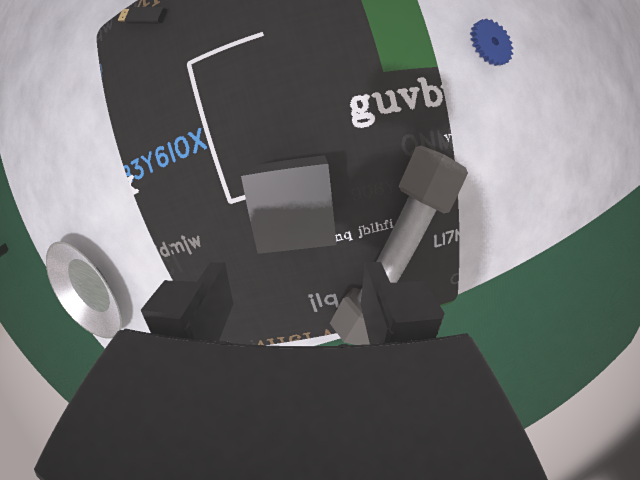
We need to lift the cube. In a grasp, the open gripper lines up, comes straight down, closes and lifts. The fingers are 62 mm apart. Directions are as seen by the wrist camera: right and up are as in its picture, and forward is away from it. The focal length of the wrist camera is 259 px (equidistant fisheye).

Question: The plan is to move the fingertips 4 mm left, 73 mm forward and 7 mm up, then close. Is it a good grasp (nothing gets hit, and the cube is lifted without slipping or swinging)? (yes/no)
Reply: no

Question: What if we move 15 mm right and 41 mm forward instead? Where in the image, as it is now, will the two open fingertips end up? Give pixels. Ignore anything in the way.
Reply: (276, 272) and (375, 271)

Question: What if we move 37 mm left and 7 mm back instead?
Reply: (157, 281) and (279, 285)
